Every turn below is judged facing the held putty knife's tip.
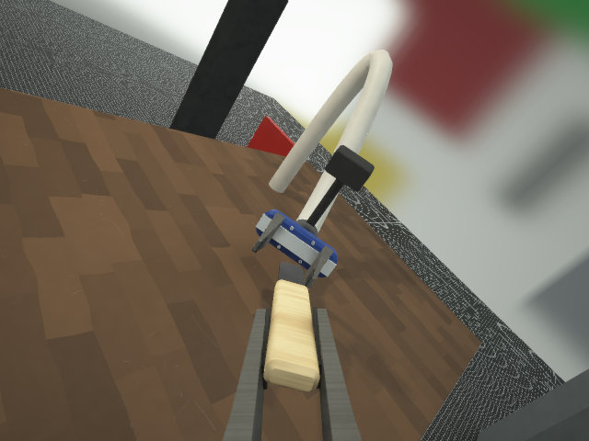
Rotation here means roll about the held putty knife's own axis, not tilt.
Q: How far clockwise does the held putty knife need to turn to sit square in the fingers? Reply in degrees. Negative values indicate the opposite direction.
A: 16

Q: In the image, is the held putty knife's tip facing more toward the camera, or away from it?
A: Away

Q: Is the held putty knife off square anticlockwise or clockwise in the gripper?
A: Anticlockwise
